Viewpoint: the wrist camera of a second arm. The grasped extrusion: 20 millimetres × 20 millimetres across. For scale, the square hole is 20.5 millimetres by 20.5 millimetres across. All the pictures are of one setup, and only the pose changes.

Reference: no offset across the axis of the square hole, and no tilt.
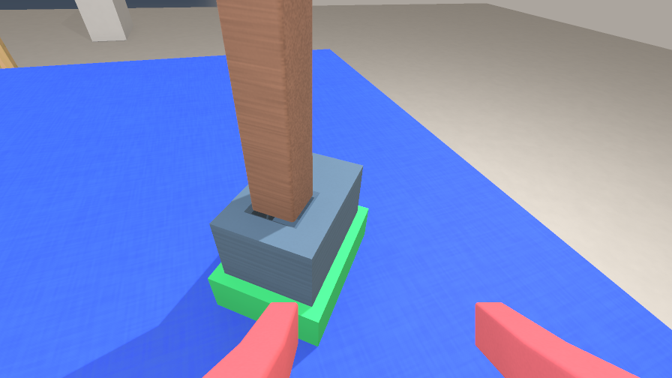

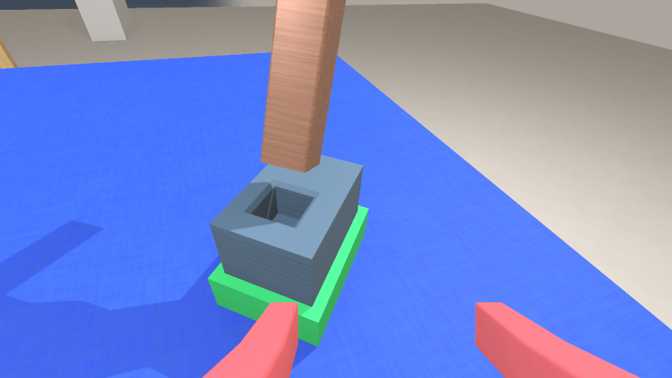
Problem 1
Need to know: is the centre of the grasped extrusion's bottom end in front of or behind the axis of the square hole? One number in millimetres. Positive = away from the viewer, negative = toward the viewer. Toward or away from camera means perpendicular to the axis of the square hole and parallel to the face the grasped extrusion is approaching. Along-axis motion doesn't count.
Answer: +7
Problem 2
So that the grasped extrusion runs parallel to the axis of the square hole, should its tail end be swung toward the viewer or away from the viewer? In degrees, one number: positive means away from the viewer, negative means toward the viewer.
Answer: -19.6
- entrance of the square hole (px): [283, 201]
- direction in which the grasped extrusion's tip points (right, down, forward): [-0.17, 0.93, 0.31]

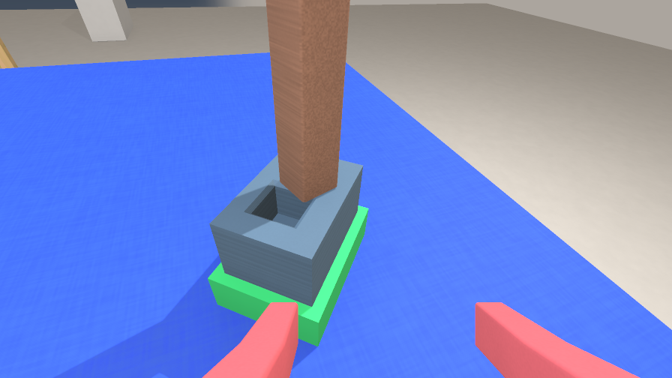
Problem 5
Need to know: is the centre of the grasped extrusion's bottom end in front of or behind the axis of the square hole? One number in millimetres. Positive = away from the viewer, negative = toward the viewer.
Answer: +11
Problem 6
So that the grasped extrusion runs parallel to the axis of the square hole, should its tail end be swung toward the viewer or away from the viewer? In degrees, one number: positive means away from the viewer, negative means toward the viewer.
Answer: -1.0
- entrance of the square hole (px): [283, 201]
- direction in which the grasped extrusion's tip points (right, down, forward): [-0.05, 0.78, 0.62]

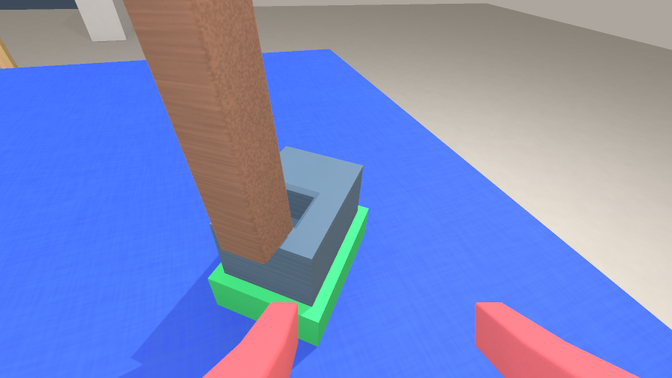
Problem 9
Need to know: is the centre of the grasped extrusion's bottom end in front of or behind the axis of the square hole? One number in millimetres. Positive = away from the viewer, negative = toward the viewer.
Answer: -21
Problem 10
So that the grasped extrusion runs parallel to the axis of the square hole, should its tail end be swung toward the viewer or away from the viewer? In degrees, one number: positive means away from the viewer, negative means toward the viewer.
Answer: -3.7
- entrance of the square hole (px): [283, 201]
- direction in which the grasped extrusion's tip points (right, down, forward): [0.04, 0.80, 0.60]

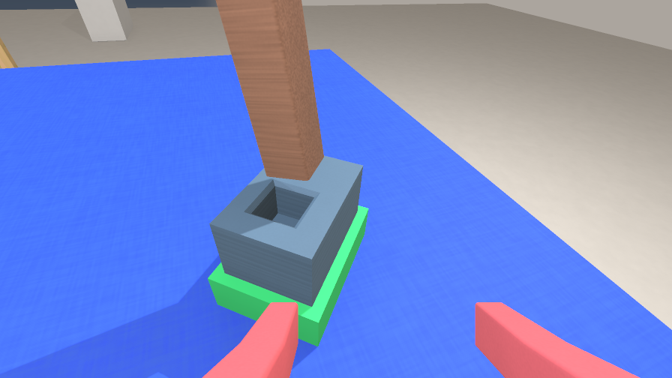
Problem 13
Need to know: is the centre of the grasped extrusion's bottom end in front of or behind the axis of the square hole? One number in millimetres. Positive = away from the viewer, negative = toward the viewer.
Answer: +9
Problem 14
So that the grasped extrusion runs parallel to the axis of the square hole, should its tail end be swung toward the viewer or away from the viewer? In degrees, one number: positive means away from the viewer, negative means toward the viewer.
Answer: -3.6
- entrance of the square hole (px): [283, 201]
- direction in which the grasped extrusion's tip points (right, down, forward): [0.10, 0.79, 0.60]

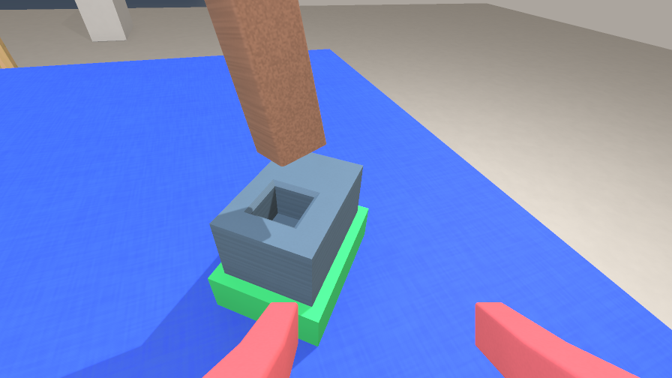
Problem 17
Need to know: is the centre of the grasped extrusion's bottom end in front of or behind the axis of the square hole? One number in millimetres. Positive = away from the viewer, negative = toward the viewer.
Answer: -3
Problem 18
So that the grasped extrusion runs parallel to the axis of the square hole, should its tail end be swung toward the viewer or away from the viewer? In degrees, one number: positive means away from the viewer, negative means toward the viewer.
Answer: -6.5
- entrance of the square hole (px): [283, 201]
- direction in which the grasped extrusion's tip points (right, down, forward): [0.16, 0.81, 0.57]

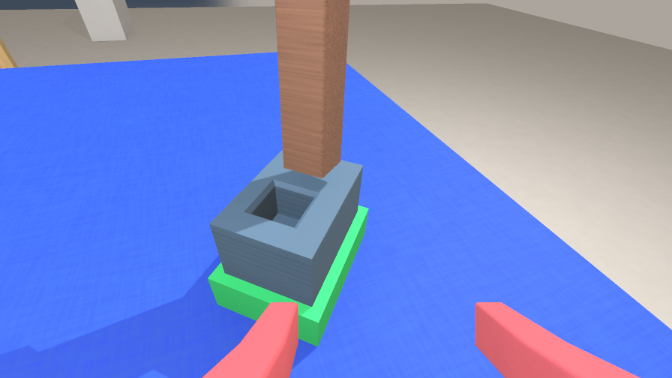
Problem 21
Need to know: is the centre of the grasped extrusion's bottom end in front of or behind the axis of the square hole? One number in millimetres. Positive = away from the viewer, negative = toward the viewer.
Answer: +14
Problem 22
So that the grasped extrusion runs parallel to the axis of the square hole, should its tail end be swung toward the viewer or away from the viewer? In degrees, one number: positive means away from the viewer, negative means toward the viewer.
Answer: -7.8
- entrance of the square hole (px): [283, 201]
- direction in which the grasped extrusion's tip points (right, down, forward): [-0.04, 0.85, 0.53]

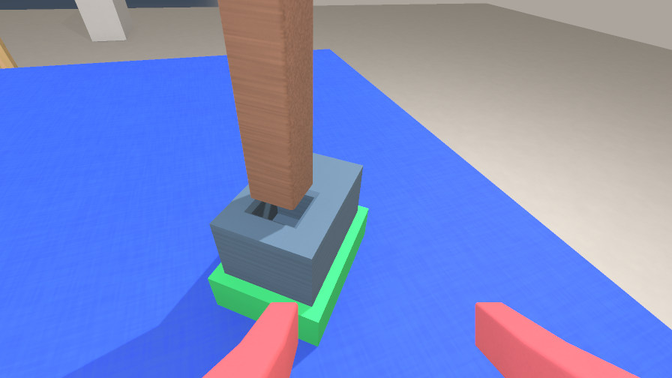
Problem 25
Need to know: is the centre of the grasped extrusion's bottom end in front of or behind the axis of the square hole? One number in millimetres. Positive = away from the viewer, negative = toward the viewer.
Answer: 0
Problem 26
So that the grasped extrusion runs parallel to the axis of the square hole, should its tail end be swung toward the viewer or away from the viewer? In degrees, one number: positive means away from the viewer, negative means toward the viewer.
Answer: -0.3
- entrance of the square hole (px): [283, 201]
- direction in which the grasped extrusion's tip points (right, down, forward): [-0.05, 0.77, 0.63]
